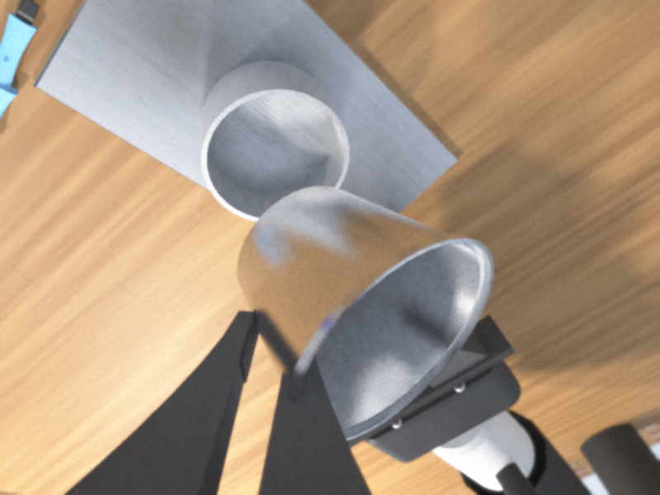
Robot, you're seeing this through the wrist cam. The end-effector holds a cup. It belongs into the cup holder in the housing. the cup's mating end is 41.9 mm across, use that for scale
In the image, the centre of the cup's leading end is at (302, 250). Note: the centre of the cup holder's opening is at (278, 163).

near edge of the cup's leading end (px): (289, 194)
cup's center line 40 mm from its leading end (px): (393, 340)
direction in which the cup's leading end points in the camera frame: [-0.57, -0.53, 0.62]
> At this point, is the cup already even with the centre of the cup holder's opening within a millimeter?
no
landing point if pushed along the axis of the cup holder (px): (287, 194)
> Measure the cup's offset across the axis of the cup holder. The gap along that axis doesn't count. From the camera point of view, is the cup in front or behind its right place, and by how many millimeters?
Behind, 12.4 mm
